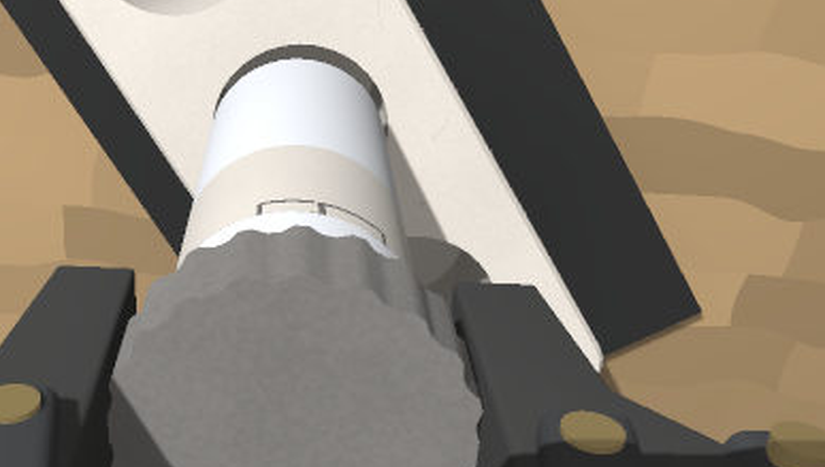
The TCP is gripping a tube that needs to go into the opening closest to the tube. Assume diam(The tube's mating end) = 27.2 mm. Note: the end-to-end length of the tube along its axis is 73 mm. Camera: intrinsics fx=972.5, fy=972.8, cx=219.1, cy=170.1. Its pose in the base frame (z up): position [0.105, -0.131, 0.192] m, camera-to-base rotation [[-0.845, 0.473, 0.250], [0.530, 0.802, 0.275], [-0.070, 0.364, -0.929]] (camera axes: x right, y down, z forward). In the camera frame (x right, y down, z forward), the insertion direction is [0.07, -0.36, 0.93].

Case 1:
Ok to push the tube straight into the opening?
Yes. It's lined up and straight, so guide it straight in.
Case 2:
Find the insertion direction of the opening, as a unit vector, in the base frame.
[0.00, 0.00, -1.00]
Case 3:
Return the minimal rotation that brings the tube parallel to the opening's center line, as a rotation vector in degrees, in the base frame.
[1, -2, 0]
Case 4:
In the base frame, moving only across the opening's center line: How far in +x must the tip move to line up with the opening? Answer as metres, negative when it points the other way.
-0.0004
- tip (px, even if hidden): (296, 139)
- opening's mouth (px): (299, 129)
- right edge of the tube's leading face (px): (374, 138)
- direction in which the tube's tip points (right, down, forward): [0.08, -0.40, 0.91]
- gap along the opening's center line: 0.0047 m
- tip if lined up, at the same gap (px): (299, 139)
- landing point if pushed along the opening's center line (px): (296, 129)
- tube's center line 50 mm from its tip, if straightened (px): (298, 290)
